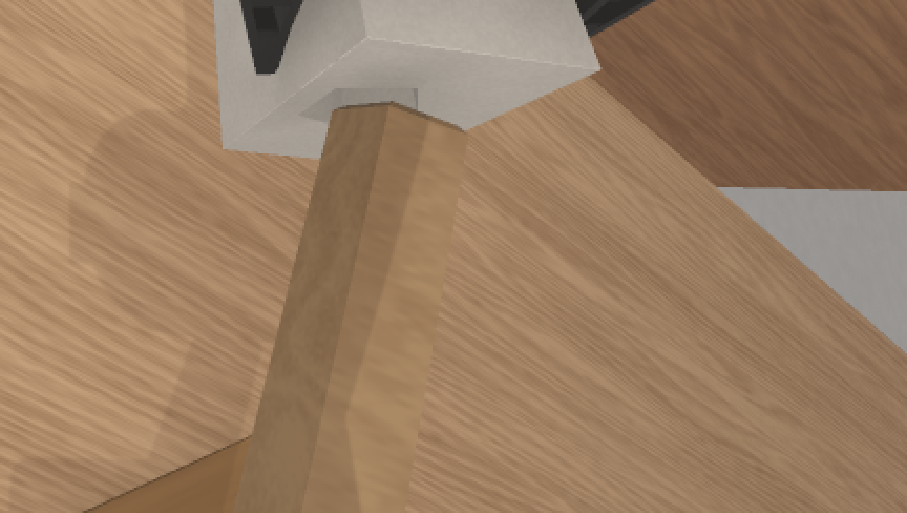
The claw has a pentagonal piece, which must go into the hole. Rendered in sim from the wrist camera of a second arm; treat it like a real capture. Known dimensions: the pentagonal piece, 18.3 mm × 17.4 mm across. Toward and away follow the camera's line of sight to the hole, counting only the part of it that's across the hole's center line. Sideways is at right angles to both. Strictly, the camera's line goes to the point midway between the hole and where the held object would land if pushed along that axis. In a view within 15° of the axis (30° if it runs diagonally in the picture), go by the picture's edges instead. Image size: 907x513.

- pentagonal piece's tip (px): [401, 121]
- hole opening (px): [362, 108]
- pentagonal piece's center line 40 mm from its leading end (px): [340, 413]
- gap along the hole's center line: 5.2 mm
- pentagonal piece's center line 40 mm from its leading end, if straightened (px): [467, 445]
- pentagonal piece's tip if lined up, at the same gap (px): [367, 138]
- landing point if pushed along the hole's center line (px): [394, 89]
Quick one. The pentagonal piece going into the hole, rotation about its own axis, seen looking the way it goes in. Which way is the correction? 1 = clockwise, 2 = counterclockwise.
2
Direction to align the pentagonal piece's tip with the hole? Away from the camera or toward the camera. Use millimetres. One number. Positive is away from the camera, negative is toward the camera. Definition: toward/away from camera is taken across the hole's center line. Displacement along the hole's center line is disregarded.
6.7
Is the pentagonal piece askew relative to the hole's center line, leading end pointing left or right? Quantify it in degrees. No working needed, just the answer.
right, 20 deg
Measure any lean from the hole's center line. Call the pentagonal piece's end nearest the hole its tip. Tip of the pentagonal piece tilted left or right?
Right
